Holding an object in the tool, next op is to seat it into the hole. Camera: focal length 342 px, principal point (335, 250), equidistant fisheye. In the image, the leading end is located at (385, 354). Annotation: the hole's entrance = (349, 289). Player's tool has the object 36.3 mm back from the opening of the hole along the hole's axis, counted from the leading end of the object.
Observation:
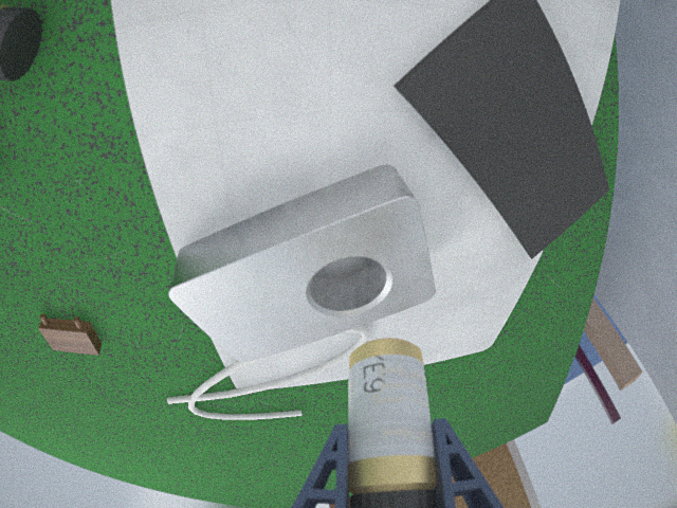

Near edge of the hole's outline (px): (341, 262)
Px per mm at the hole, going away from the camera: 1.5
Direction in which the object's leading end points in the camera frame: [0.02, -0.69, 0.73]
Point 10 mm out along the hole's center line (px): (354, 305)
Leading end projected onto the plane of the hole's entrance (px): (364, 287)
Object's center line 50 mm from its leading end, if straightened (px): (422, 477)
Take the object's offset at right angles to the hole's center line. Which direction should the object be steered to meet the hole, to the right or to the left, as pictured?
It should be steered to the left.
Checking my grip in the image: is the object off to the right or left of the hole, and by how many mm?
Right, 6.6 mm
